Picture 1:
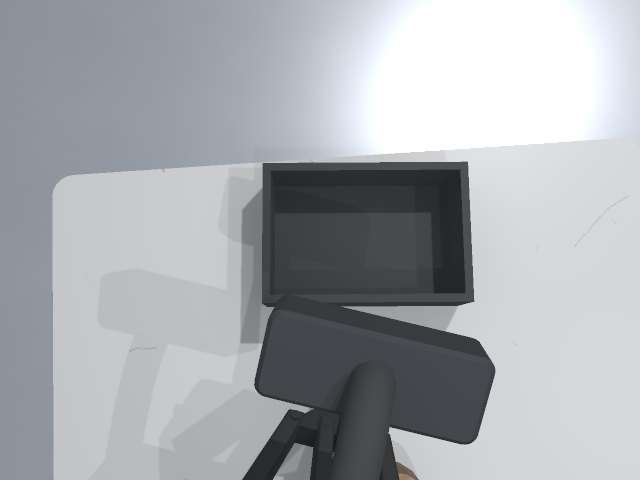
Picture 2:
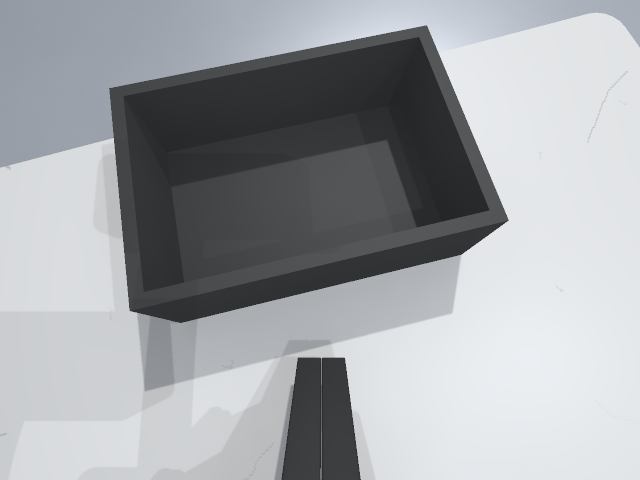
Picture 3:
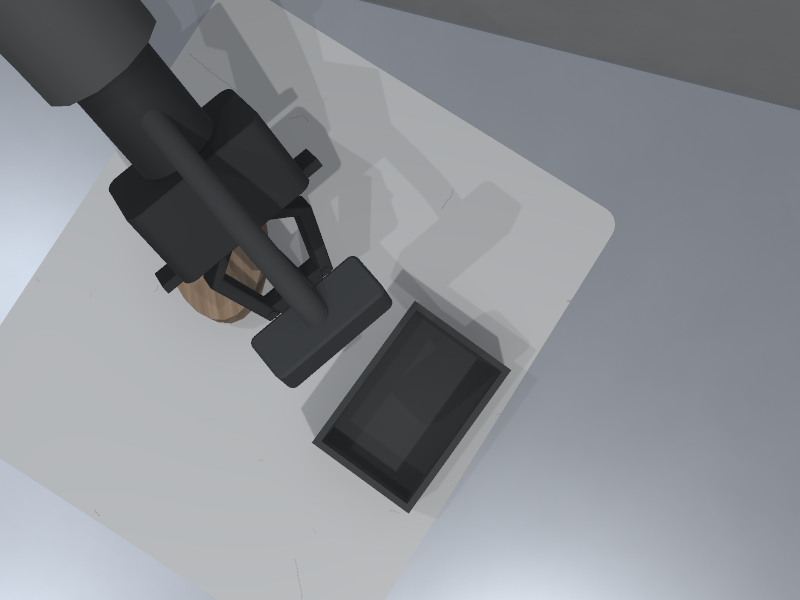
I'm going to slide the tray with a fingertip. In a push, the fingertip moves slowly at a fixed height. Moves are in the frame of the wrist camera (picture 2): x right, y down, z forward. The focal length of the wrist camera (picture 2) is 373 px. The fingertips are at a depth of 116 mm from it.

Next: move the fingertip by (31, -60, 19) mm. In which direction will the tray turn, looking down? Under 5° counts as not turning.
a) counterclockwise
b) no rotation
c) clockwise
a

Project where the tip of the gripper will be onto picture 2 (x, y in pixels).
(407, 188)

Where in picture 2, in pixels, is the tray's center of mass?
(300, 184)

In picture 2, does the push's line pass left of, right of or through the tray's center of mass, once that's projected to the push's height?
Right of it
